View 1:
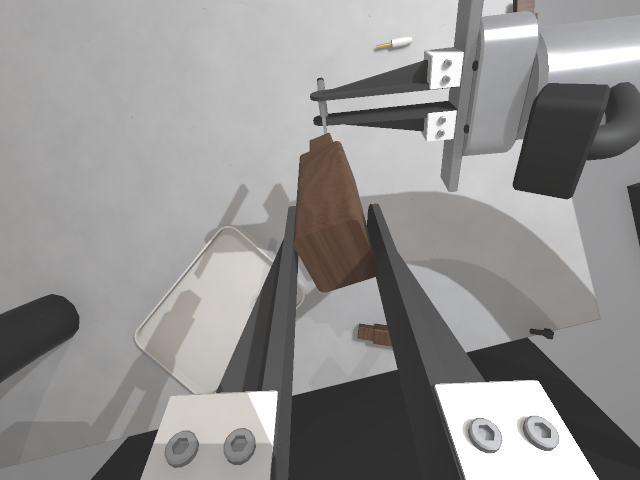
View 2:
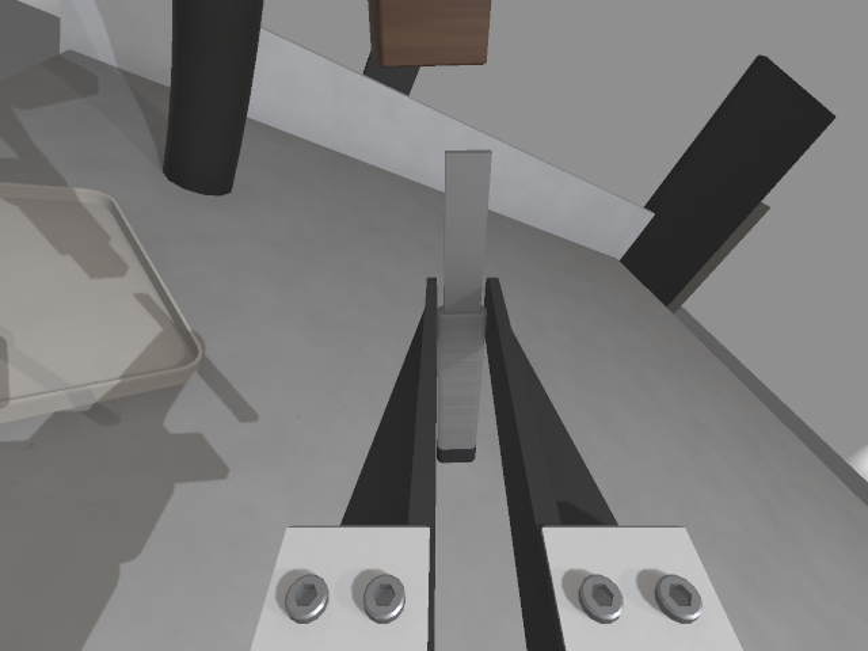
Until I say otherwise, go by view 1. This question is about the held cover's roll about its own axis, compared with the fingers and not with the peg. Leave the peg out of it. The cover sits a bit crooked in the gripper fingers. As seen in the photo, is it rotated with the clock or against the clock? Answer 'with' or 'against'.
against
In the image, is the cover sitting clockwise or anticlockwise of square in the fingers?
anticlockwise
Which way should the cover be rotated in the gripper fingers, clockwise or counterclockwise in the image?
Clockwise
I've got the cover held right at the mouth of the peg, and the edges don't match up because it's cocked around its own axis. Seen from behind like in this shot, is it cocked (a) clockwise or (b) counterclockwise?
b
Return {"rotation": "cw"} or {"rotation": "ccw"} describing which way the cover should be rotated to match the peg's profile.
{"rotation": "cw"}
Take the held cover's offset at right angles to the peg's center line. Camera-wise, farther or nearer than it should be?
Farther
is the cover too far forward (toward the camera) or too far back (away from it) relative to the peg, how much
too far back, 8 mm
